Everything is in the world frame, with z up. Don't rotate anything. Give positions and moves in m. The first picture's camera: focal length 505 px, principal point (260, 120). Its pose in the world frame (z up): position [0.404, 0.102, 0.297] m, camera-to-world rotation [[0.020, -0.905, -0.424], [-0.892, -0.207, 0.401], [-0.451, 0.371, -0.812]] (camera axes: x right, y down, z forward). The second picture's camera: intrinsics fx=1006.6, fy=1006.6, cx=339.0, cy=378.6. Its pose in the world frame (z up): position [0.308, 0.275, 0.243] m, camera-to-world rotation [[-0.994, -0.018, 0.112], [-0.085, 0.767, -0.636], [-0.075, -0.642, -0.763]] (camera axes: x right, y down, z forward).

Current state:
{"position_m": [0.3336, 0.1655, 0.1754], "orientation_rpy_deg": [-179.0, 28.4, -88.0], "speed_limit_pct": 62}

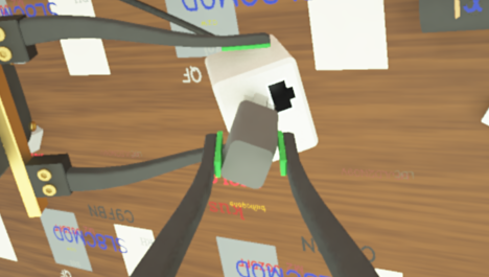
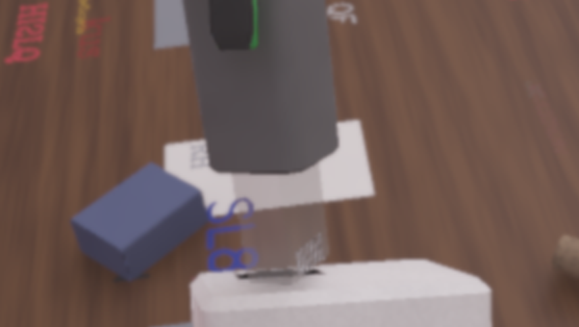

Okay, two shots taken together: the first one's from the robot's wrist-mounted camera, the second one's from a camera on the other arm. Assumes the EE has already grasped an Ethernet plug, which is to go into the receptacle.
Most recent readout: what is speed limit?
62%

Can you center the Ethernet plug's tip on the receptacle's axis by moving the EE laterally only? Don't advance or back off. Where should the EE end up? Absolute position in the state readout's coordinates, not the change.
[0.3368, 0.1585, 0.1699]
